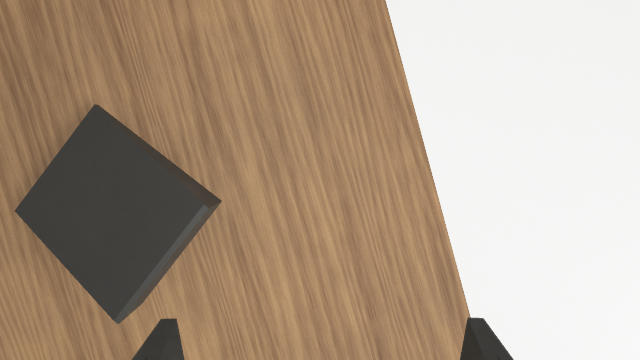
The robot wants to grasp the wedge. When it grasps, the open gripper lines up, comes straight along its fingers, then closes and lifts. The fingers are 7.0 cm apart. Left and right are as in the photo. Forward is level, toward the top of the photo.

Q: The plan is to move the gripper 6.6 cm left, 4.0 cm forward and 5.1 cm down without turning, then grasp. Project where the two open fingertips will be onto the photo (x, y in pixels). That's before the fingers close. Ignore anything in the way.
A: (29, 170) and (233, 170)

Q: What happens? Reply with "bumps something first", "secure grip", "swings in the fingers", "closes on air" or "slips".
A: slips

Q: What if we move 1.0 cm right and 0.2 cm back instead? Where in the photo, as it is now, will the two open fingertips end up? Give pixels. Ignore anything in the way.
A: (221, 348) and (503, 347)

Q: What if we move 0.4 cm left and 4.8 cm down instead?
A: (207, 288) and (411, 287)
